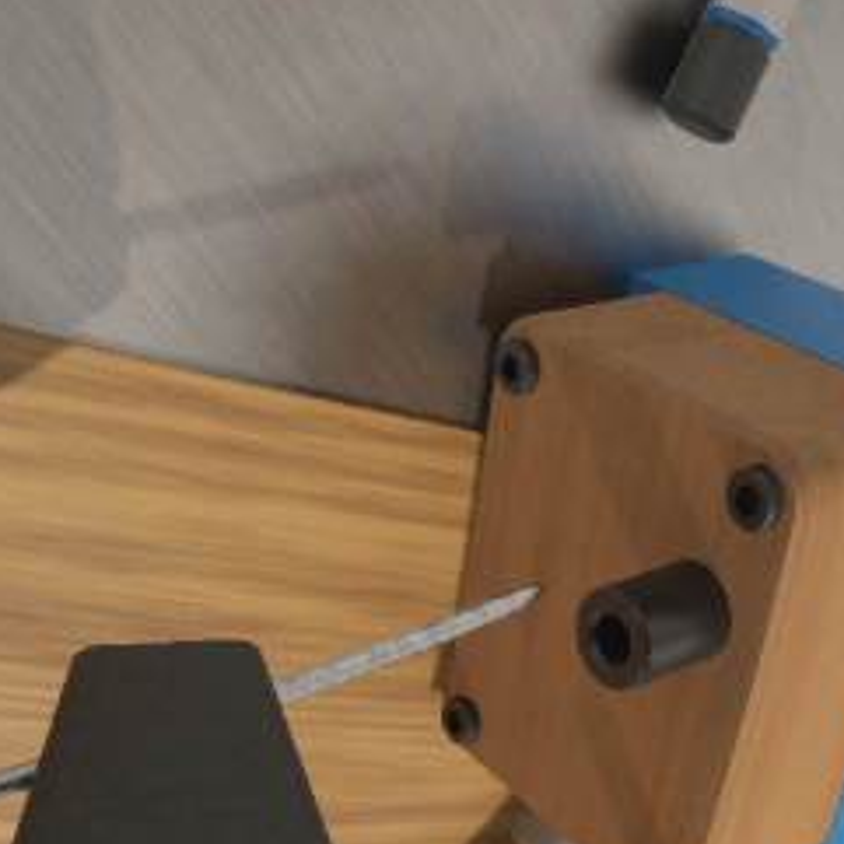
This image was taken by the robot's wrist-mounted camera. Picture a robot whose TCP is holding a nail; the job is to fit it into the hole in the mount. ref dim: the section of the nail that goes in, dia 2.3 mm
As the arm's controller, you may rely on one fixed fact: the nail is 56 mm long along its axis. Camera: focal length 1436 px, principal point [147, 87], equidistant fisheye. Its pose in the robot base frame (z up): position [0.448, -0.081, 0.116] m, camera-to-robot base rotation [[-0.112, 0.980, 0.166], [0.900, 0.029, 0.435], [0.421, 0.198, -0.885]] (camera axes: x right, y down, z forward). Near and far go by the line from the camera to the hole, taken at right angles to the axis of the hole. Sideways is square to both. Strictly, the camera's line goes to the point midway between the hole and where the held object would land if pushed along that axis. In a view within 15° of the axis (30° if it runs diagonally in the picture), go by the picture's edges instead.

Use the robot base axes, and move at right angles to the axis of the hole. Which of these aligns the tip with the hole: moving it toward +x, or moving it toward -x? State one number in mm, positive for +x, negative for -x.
5.1
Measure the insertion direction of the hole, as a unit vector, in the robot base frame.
[-0.07, 1.00, 0.00]
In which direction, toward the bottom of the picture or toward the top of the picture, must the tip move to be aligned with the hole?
down
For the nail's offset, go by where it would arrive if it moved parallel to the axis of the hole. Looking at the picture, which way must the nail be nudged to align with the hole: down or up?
Down
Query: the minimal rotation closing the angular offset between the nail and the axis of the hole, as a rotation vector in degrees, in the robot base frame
[0, 0, -7]
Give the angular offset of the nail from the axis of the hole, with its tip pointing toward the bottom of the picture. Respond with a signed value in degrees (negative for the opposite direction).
-5
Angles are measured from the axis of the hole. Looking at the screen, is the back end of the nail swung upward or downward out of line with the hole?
downward
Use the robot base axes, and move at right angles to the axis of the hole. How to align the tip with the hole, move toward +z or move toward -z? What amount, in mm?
+z, 4.2 mm
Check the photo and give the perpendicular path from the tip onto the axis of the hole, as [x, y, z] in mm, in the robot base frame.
[5.1, 0.4, 4.2]
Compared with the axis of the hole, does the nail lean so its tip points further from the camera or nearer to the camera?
nearer
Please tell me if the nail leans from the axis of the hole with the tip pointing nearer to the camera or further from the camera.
nearer
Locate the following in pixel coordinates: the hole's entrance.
[609, 640]
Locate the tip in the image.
[545, 588]
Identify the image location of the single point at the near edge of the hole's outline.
[625, 635]
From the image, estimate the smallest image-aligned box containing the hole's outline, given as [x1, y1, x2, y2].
[591, 615, 627, 666]
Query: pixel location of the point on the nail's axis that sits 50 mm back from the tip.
[28, 775]
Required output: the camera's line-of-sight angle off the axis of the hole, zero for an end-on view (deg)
51 deg
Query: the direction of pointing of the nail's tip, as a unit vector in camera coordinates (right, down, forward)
[0.91, -0.15, 0.39]
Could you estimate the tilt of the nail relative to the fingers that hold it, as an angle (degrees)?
65 deg
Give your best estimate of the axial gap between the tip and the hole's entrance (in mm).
5.5 mm
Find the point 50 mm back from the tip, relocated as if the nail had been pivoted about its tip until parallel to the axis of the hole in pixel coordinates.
[26, 720]
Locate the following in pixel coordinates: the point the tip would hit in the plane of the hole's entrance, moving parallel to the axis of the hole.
[589, 574]
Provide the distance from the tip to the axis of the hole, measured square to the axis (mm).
6.6 mm
